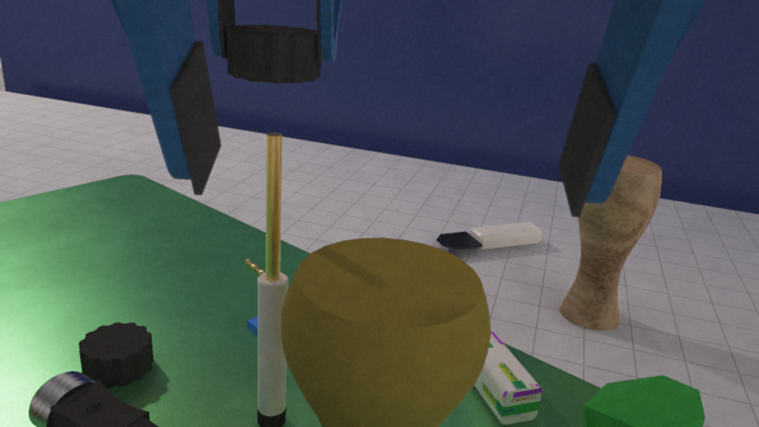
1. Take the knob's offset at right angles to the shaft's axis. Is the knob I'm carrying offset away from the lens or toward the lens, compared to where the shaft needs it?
It's offset away from the lens.

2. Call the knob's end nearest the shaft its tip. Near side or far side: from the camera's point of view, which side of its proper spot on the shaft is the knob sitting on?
Far side
